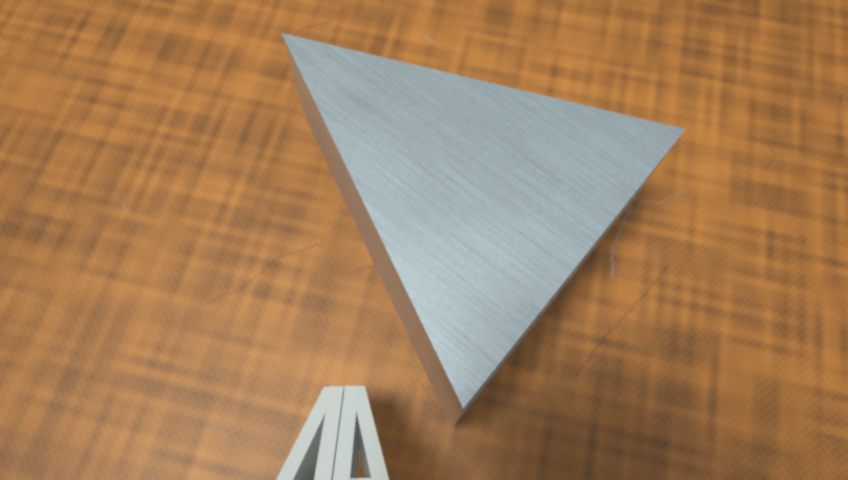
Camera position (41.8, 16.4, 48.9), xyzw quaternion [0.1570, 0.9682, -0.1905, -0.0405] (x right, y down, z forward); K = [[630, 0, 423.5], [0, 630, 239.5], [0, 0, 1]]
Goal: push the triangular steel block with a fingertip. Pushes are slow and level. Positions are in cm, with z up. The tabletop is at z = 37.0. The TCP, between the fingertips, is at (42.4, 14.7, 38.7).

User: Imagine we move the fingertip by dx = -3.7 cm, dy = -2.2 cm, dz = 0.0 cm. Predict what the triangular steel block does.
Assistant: It slides, and turns counterclockwise by about 35° (seen from above).
